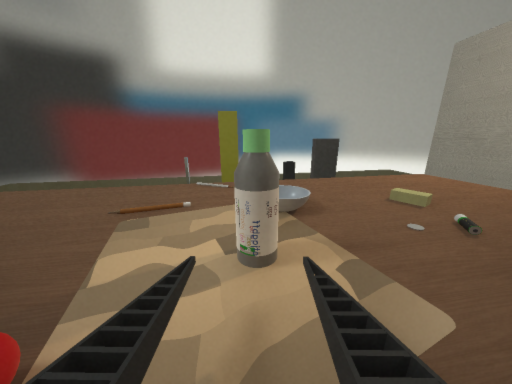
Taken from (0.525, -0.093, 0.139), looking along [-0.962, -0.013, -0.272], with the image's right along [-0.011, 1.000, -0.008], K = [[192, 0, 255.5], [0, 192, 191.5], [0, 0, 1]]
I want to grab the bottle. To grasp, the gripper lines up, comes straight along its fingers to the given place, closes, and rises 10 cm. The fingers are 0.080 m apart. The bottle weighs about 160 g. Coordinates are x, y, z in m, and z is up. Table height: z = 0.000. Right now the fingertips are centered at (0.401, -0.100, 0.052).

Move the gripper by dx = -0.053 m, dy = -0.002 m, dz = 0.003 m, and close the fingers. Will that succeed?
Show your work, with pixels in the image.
Open fingertips: (210, 224) and (289, 224)
Their height above the table: 0.055 m
Way in: clear.
Between the pads: nothing. They close 0.004 m short of it.
Answer: No.

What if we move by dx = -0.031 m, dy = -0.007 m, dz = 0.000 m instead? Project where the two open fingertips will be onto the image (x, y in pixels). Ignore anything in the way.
(198, 238) and (287, 238)

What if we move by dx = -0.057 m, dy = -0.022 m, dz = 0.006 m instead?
(191, 220) and (269, 220)
